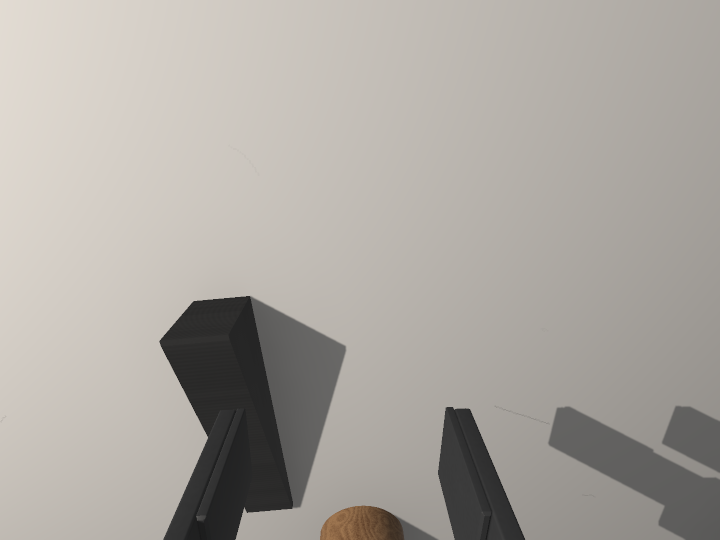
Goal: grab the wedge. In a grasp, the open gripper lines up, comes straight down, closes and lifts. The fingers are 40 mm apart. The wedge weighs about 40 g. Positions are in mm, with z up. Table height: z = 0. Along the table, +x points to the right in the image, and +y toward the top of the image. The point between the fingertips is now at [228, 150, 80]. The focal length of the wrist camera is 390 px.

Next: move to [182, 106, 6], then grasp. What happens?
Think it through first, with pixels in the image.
Open fingertips: [191, 390] and [286, 389]
Their height above the table: 6 mm
Way in: clear.
The fingers overlap it by 18 mm from their tips.
Width at the pads: 24 mm
Once gripped, the pads press on it head-on.
Weight: about 40 g
Center of mass: [236, 401], 2 mm horizontally from the middle of where it's gripped
The pads can hold that.
Answer: It's held firmly, and lifts cleanly.

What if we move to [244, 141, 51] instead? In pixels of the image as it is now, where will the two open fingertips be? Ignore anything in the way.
[335, 386] and [473, 385]

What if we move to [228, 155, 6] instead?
[294, 282] and [398, 282]

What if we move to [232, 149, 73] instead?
[273, 422] and [449, 421]

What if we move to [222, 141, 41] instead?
[261, 368] and [391, 368]

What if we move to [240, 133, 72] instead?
[315, 469] and [477, 467]

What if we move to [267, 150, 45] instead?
[413, 347] and [548, 347]
